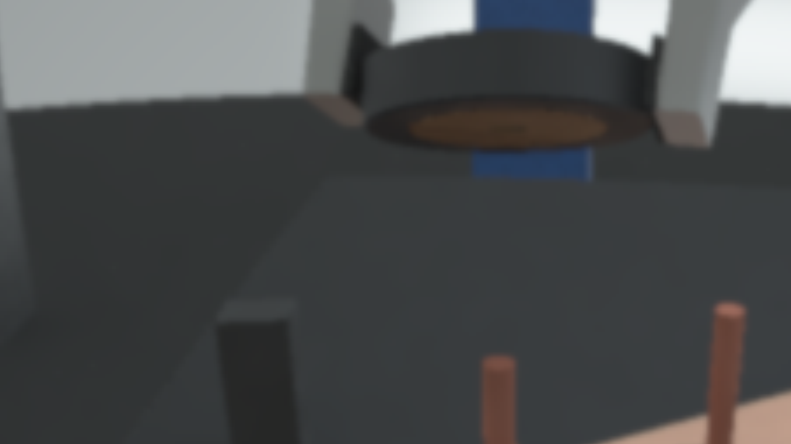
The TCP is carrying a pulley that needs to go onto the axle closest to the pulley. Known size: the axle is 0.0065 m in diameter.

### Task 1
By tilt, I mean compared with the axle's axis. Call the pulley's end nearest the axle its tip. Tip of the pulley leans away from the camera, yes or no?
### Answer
No
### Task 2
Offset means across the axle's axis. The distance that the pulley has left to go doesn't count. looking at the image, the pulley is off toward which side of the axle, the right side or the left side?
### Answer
the right side
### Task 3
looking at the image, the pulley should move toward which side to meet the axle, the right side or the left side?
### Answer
the left side
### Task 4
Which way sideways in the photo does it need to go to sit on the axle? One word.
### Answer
left
